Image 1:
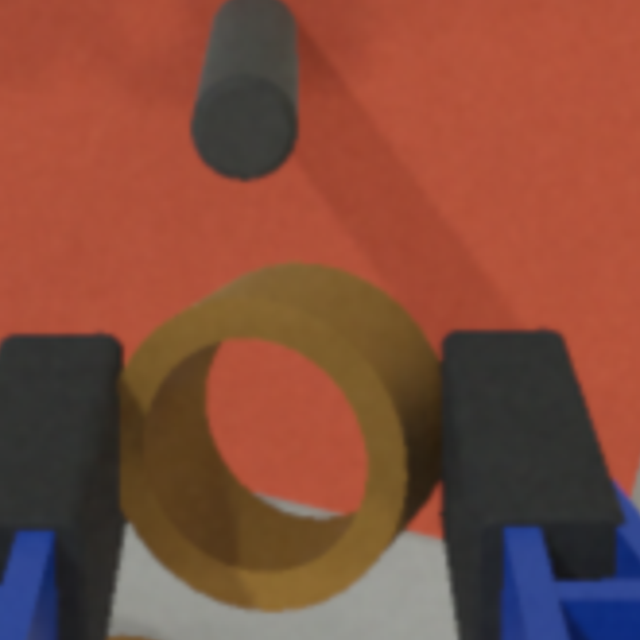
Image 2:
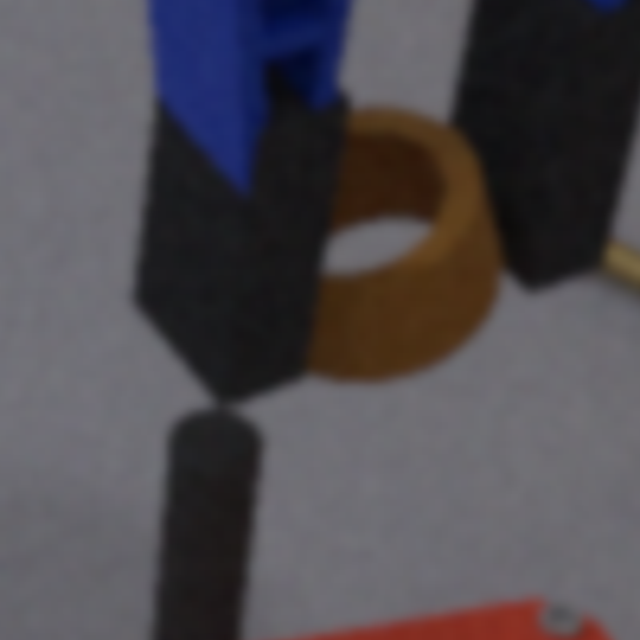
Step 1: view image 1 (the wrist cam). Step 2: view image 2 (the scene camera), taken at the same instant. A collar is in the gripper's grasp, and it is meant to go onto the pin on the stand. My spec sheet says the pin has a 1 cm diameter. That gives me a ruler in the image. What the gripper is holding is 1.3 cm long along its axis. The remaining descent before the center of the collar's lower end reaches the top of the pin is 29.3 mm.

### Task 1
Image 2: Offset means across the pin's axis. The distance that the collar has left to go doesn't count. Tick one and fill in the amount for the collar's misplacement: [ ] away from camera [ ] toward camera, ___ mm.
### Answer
Toward camera, 9 mm
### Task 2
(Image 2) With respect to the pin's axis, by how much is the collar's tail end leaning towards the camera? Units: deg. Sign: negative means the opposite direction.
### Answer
+10
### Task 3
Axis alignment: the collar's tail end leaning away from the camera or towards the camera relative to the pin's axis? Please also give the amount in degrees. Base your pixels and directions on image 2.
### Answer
towards, 10 degrees
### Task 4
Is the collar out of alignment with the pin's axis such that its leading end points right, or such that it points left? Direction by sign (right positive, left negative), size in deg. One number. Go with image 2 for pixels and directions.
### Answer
+17
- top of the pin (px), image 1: x=244, y=130
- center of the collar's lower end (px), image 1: x=309, y=408
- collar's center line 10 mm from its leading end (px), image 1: x=265, y=445
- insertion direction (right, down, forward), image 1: [-0.01, -0.13, 0.99]
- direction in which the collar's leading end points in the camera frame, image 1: [0.33, -0.08, 0.94]
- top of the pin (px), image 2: x=217, y=433
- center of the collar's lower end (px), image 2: x=380, y=289
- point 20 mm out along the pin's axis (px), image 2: x=231, y=284
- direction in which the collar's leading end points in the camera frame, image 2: [0.25, 0.59, 0.77]
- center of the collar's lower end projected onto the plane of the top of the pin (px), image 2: x=349, y=512
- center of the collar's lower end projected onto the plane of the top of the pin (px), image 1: x=306, y=302
